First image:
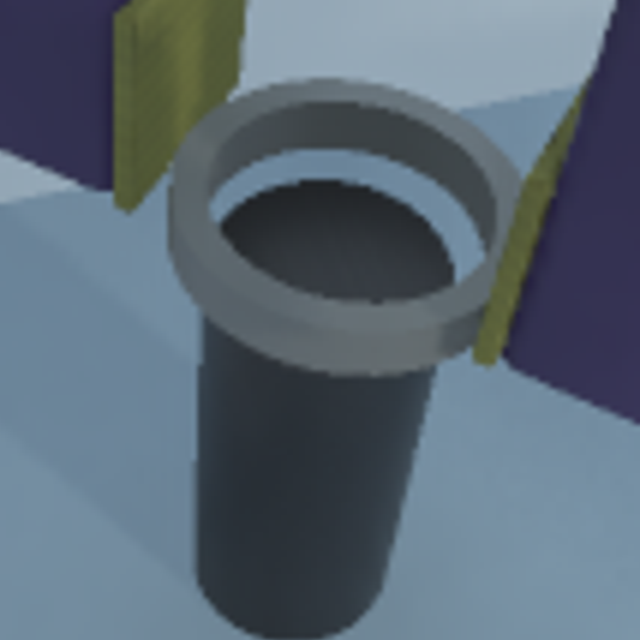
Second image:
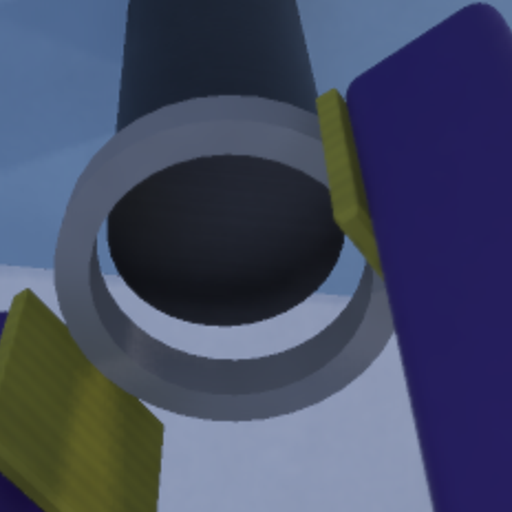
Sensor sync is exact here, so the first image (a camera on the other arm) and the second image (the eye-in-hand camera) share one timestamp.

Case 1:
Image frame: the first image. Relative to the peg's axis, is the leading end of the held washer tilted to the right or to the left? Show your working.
Leading end at (343, 244)
10 mm back along its center line: (361, 152)
If it were straight, that would be at (356, 159)
The difference has a component of 4.5 px to the right
At about 12.32 px/mm, that's 4.5 / 12.32 = 0.4 mm
Its tail end leans asin(0.4 / 10) = 2° that way, so its leading end points to the left
So: left
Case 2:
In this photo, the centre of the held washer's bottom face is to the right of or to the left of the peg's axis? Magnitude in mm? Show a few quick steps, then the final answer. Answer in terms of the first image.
Leading end at (343, 244), peg at (329, 273)
Gap along the axis ≈ 3.7 mm
Pushed straight on, it lands at (339, 273)
Its miss has a component of 10.1 px to the right
Scale that way ≈ 11.28 px/mm
Offset = 10.1 / 11.28 = 0.9 mm
So: right, 0.9 mm
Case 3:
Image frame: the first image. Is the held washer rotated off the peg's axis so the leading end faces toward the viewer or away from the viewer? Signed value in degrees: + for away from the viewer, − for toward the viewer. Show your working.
If it were straight, the held washer would be seen about 42° from end-on
It's seen about 48° from end-on
Its tail end leans 48 - 42 = 6° away from the viewer, so its leading end points toward the viewer
So: -6
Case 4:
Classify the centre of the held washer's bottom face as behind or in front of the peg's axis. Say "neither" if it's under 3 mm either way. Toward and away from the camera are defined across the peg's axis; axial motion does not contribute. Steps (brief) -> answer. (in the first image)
The first image: leading end at (343, 244), peg at (329, 273)
The second image: leading end at (231, 249), peg at (226, 233)
Let g be the gap along the axis, d the offset away from the first image's camera, and s the offset to the right in the first image
s ≈ 0.9 mm
In the first image it looks 2.6 mm out along the axis: 0.66 g + 0.75 d = 2.6
In the second image it looks 1.5 mm out along the axis: 0.58 g - 0.49 d - 0.65 s = 1.5
Solving: g = 3.7 mm, d = 0.2 mm
So: neither
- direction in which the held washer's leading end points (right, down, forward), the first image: [-0.09, 0.56, 0.83]
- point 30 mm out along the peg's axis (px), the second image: (242, 478)
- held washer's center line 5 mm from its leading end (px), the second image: (231, 279)
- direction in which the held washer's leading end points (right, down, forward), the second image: [0.01, -0.45, 0.89]
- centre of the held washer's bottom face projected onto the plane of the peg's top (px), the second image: (230, 226)
